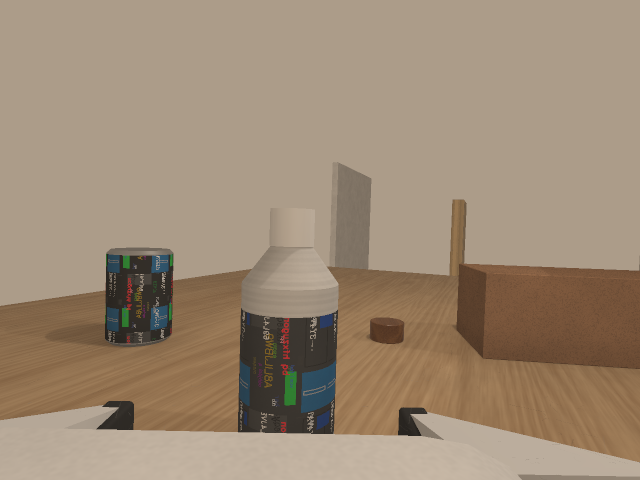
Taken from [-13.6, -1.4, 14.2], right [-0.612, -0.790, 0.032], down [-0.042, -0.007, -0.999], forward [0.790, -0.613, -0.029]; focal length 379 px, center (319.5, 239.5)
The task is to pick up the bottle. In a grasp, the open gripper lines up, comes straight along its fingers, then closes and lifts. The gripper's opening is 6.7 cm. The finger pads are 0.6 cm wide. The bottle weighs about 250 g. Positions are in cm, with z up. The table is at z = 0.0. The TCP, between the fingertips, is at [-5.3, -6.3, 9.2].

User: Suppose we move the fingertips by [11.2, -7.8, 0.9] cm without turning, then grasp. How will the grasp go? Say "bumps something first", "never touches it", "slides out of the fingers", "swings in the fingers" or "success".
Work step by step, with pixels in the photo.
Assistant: Open fingertips: [232, 292] and [341, 295]
Their height above the table: 10.1 cm
Way in: clear.
The fingers overlap it by 2.4 cm from their tips.
Width at the pads: 5.7 cm
Once gripped, the pads press on it about 10° from head-on.
Weight: about 250 g
Center of mass: [288, 351]
The pads can hold that.
Answer: success
